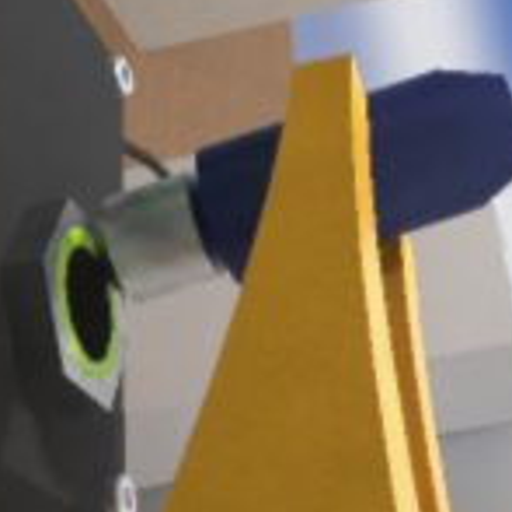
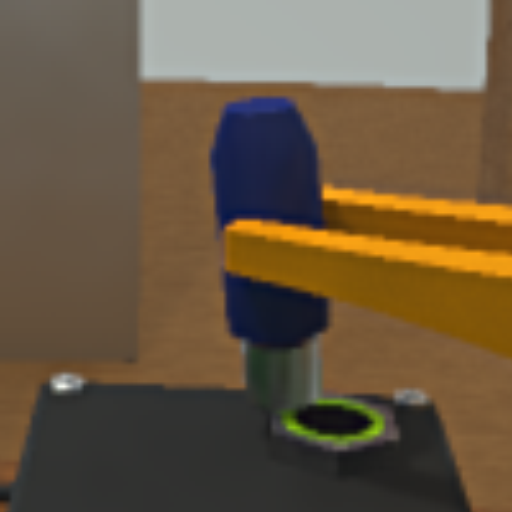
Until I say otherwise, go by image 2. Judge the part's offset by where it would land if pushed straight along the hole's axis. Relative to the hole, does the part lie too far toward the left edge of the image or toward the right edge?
It lies too far toward the left edge.
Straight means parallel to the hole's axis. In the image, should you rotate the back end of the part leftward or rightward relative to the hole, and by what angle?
Rightward, 7°
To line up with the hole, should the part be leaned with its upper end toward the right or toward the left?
Its upper end should be leaned toward the right.
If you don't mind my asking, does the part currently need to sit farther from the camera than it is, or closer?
closer
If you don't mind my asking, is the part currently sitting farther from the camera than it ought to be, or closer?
farther
